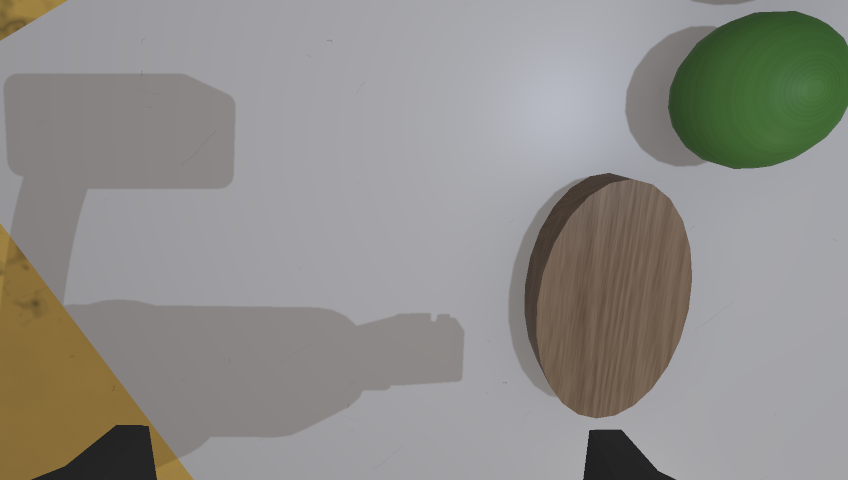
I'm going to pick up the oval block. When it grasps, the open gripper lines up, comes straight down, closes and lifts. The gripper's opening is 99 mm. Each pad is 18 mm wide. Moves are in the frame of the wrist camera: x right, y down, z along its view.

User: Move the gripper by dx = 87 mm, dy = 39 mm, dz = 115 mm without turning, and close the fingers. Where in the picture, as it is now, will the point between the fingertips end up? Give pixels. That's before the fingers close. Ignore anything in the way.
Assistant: (578, 425)

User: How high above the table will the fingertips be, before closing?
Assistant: 6 mm

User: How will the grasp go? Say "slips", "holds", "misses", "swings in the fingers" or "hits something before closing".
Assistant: misses

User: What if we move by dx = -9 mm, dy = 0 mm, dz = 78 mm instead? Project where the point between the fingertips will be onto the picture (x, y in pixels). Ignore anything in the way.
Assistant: (370, 366)

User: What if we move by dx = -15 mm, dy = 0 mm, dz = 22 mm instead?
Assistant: (326, 421)

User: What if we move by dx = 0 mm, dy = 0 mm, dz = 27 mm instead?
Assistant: (382, 414)
